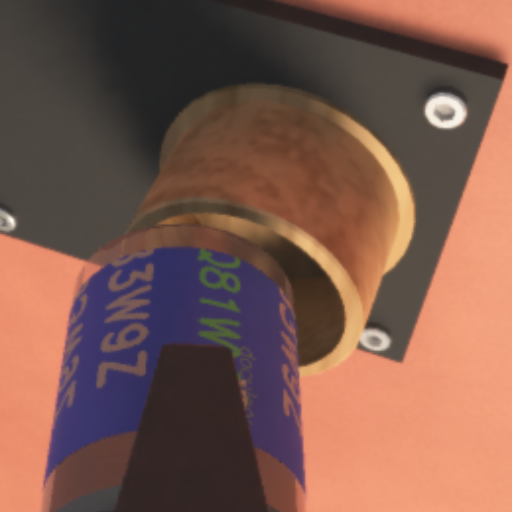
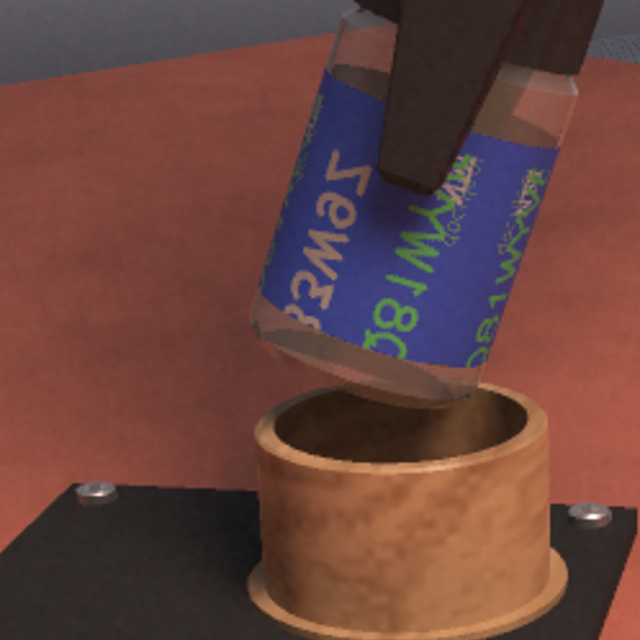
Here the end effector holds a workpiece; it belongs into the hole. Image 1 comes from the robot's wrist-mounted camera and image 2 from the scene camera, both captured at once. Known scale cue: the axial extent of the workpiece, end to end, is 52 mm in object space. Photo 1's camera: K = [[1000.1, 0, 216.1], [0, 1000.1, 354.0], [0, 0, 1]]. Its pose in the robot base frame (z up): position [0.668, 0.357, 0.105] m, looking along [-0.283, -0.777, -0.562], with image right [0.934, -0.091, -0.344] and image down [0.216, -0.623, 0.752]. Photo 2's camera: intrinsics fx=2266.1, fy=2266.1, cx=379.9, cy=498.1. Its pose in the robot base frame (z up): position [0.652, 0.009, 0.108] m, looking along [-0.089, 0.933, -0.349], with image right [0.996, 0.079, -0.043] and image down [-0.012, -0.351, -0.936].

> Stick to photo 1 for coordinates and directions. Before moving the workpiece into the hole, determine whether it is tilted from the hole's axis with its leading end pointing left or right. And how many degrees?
17° left
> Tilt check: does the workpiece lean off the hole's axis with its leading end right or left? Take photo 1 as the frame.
Left
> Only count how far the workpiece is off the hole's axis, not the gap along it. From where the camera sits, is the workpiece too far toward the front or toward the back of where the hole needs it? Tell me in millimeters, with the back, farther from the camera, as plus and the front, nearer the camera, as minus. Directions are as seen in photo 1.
-1.8 mm
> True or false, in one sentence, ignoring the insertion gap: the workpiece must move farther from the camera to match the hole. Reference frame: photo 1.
True, it must move farther from the camera.
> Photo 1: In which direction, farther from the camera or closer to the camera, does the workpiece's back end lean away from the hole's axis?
Closer
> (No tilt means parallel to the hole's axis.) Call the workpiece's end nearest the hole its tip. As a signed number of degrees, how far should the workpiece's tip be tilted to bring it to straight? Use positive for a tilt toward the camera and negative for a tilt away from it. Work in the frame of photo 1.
+11°
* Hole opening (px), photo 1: (237, 297)
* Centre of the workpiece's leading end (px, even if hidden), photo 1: (184, 297)
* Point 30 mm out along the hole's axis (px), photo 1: (151, 483)
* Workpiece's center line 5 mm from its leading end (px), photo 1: (182, 325)
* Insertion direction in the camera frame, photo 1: [0.34, -0.75, 0.56]
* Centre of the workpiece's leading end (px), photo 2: (358, 368)
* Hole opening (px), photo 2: (400, 420)
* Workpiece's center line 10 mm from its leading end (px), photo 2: (383, 288)
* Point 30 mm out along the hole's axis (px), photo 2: (390, 166)
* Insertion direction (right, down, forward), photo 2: [0.04, 0.94, 0.35]
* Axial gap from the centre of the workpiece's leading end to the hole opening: 5.2 mm
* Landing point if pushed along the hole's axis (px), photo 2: (360, 410)
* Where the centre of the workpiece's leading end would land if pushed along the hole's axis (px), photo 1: (198, 269)
